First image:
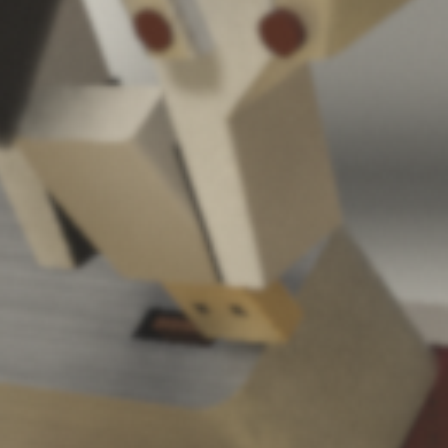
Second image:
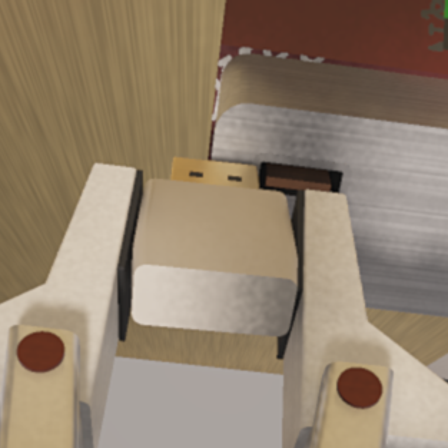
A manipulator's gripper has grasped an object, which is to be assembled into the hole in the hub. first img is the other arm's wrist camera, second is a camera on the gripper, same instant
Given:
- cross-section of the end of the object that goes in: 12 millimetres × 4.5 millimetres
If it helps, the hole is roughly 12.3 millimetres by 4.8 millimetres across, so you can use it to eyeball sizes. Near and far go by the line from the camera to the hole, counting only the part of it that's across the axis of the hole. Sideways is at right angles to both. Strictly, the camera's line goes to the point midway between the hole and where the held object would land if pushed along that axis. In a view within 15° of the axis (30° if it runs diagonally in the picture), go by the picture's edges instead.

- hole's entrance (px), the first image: [180, 327]
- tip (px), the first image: [255, 325]
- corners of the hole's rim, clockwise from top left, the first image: [149, 306], [231, 315], [211, 349], [129, 339]
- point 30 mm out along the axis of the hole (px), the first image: [38, 154]
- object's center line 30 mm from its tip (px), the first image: [108, 142]
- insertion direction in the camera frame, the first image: [0.31, 0.65, 0.70]
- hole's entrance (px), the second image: [299, 181]
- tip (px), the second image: [213, 175]
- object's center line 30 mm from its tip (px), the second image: [213, 280]
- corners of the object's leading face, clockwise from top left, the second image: [173, 156], [257, 165], [252, 194], [170, 185]
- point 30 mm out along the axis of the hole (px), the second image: [312, 280]
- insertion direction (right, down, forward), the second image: [0.02, -0.56, 0.83]
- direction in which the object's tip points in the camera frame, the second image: [-0.02, -0.57, 0.82]
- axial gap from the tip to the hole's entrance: 2.4 mm
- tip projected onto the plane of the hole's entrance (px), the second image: [214, 169]
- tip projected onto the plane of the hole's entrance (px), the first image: [265, 338]
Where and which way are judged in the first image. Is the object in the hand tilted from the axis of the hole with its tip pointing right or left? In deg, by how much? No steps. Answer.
right, 1°
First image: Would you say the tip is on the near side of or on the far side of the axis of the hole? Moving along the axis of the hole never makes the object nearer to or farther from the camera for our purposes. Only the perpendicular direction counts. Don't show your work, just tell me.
near side
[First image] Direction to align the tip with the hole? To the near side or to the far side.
far side
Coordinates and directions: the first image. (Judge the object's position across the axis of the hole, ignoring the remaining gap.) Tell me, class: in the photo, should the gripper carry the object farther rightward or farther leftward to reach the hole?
It should carry it farther leftward.
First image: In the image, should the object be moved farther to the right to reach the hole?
No
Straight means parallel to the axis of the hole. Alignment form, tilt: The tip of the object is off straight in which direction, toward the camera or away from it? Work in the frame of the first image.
The tip is off straight by 3° toward the camera.
